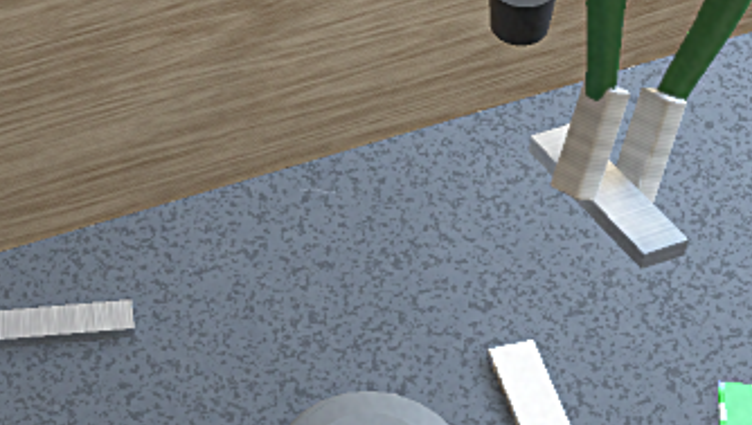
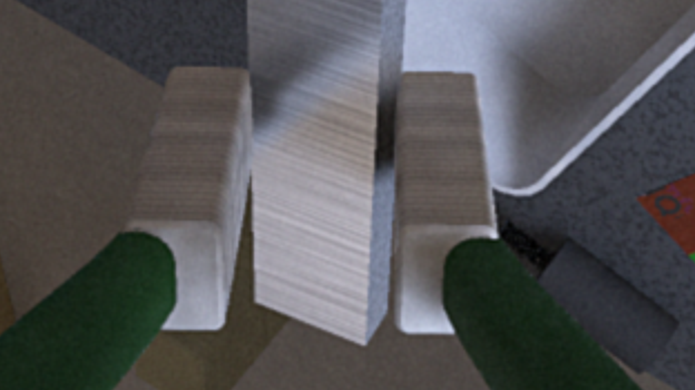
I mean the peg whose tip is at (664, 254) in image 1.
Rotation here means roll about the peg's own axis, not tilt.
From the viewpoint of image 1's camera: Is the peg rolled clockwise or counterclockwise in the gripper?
Counterclockwise
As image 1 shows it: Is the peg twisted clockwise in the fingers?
No
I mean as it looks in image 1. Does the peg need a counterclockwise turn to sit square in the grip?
No
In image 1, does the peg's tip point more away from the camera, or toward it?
Toward
